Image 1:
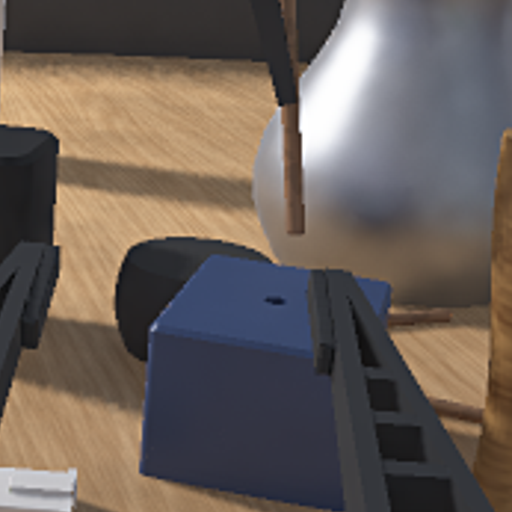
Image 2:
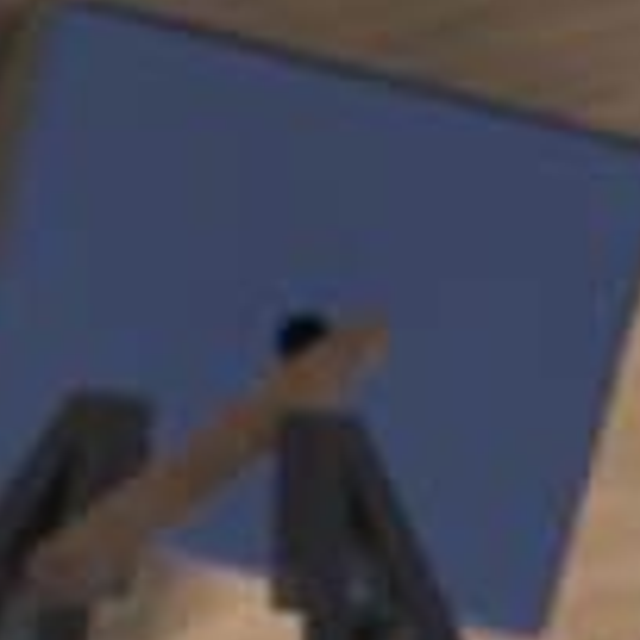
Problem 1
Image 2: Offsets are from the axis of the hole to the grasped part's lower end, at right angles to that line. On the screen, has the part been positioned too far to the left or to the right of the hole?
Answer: It has been positioned too far to the right.
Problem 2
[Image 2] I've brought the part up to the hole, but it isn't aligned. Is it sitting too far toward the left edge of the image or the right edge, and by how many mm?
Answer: The right edge, 4.9 mm
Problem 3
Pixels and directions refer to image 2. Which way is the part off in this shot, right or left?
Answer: It's off to the right.
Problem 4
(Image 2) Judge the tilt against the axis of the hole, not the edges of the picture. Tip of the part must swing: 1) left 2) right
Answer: 1
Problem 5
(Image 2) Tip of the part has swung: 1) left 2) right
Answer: 2
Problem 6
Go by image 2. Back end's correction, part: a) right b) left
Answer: a
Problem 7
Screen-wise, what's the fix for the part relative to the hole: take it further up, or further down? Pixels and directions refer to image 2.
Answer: Take it further down on the screen.
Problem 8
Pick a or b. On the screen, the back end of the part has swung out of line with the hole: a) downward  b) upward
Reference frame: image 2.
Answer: a
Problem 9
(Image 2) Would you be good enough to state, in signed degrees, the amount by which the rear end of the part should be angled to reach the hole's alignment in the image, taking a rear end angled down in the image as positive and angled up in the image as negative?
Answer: -7°
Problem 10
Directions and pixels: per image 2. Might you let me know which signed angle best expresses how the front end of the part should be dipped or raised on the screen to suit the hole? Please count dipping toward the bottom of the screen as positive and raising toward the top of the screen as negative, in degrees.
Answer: +7°
